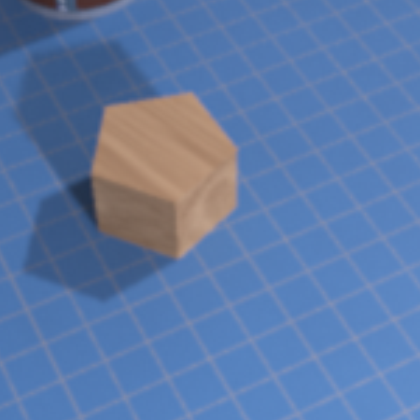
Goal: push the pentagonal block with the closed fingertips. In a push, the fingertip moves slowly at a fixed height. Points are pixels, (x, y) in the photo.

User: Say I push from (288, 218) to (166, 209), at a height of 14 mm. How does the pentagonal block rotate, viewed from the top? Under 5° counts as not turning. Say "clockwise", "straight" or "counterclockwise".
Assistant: clockwise
